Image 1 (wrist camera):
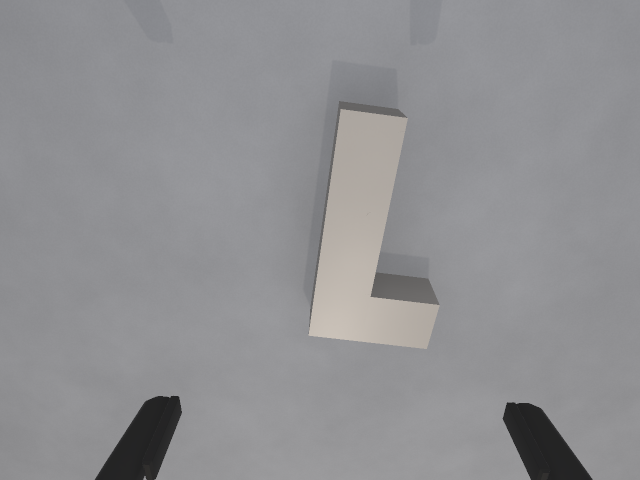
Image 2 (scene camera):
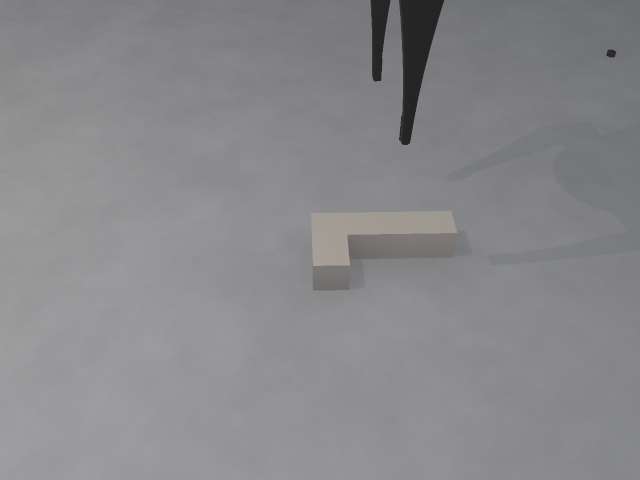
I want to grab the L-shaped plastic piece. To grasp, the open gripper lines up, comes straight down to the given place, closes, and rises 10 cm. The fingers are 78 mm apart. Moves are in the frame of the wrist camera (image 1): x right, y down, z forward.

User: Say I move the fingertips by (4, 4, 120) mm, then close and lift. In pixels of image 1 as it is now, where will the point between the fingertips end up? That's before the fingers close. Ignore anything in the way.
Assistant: (338, 324)

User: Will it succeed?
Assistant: No.
